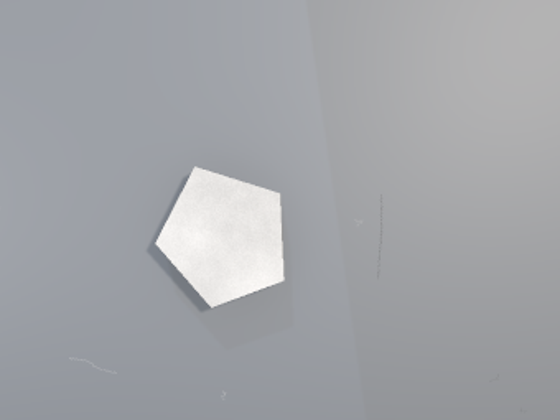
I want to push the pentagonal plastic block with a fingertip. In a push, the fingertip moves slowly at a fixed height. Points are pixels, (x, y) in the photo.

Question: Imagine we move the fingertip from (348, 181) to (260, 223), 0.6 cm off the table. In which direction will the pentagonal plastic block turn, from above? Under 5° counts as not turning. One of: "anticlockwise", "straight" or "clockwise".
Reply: straight

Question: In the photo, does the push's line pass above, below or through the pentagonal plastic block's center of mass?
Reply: Through it

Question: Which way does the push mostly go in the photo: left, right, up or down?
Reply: left
